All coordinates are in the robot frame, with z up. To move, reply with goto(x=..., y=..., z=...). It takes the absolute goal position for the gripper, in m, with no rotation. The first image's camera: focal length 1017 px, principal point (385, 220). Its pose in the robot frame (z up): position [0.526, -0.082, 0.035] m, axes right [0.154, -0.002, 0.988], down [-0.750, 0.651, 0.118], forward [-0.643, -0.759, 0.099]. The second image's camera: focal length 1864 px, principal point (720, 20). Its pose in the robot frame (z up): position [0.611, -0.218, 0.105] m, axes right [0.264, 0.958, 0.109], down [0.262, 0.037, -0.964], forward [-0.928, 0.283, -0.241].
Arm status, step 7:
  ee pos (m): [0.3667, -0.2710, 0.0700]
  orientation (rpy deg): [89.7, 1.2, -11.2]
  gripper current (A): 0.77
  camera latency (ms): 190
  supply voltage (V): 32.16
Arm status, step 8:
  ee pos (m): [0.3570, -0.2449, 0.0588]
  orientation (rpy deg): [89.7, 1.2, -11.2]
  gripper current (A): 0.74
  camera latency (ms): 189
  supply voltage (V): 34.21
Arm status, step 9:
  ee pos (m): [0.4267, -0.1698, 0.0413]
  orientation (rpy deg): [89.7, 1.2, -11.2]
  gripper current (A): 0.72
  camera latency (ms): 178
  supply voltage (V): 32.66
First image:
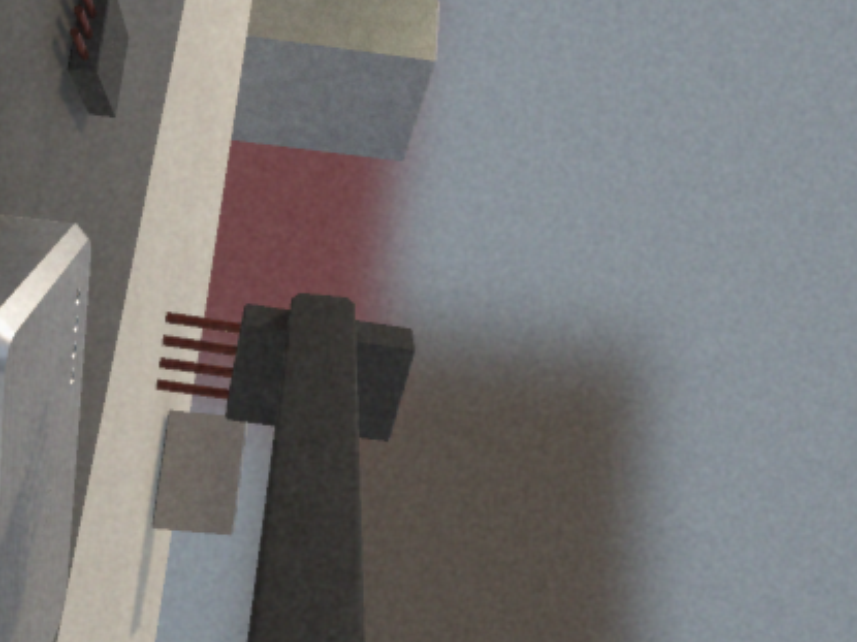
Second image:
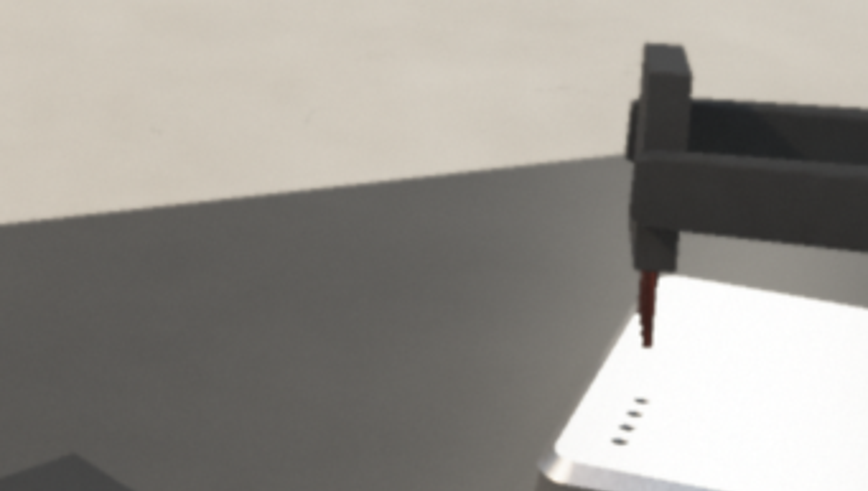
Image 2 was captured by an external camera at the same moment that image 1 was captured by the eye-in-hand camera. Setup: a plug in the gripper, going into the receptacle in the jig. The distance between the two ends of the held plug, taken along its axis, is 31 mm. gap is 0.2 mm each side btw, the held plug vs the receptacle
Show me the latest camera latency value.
178 ms
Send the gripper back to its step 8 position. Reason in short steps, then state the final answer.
Now at [0.4267, -0.1698, 0.0413]
Move by [-0.0697, -0.0751, 0.0175]
x: 0.4267 - 0.0697 = 0.3570
y: -0.1698 - 0.0751 = -0.2449
z: 0.0413 + 0.0175 = 0.0588
=> goto(x=0.3570, y=-0.2449, z=0.0588)
